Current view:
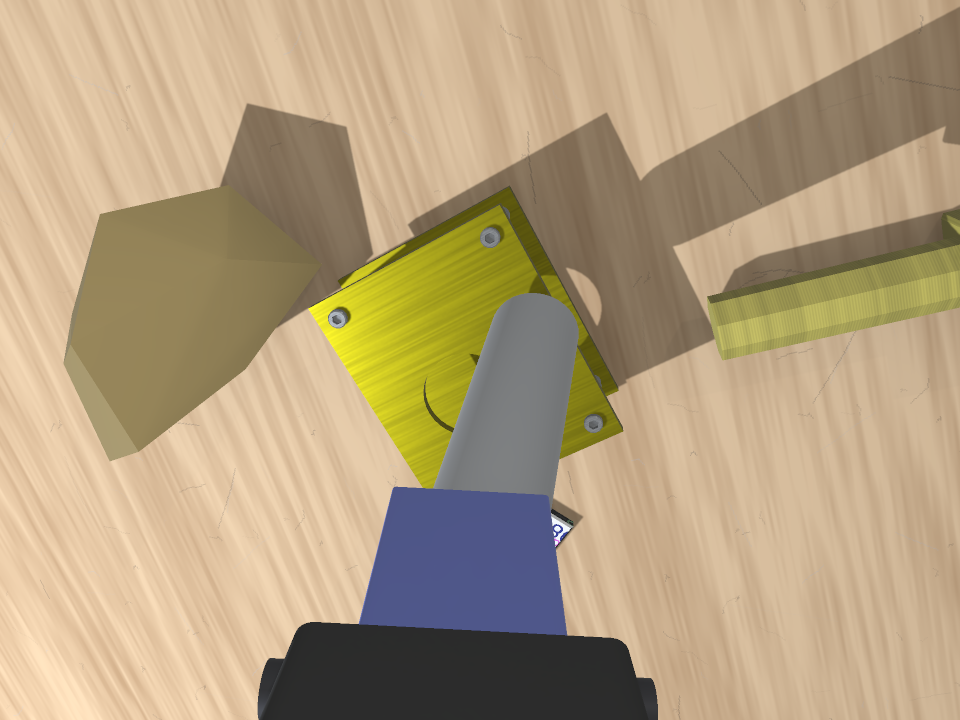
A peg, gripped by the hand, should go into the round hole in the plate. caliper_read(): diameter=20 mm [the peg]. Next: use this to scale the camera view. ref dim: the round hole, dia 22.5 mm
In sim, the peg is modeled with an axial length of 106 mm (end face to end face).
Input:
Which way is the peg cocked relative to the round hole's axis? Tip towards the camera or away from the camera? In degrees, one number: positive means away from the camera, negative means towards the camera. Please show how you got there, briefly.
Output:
If it were straight, the peg would be seen about 19° from end-on
It's seen about 30° from end-on
Its tail end leans 30 - 19 = 11° away from the camera, so its tip points towards the camera
Final answer: -11

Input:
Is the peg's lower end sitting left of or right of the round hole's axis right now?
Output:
right

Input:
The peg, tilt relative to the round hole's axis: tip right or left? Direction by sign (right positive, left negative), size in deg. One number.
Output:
1

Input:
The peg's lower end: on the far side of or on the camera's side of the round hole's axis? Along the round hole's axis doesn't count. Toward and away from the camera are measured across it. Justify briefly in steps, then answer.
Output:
Tip at (534, 332), round hole at (467, 395)
Gap along the axis ≈ 9.6 mm
Pushed straight in, it lands at (536, 319)
Its miss has a component of 90.9 px towards the camera
Scale that way ≈ 3.8 px/mm
Offset = 90.9 / 3.8 = 23.9 mm
Final answer: camera's side

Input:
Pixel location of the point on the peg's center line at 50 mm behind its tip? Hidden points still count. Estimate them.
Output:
(499, 470)

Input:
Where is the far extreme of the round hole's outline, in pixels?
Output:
(458, 434)

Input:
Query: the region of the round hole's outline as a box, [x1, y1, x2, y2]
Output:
[423, 353, 512, 435]
